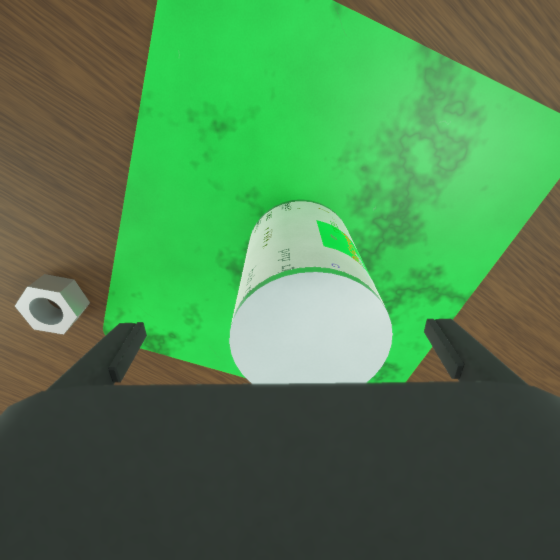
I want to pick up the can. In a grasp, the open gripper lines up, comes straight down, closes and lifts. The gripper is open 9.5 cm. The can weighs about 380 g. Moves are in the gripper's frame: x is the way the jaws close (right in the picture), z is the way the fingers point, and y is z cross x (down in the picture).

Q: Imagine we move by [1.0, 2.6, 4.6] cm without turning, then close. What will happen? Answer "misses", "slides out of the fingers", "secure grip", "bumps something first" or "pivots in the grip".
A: secure grip

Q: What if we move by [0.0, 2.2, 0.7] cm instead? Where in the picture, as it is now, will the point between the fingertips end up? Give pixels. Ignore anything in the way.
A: [285, 362]

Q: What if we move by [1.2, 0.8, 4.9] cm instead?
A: [308, 277]

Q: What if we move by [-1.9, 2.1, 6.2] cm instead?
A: [248, 289]

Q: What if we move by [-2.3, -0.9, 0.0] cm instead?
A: [213, 306]

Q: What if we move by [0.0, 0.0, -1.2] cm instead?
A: [284, 349]

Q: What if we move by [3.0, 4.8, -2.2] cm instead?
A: [373, 473]

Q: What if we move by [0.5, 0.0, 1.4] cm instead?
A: [297, 304]

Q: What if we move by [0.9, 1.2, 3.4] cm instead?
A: [303, 302]
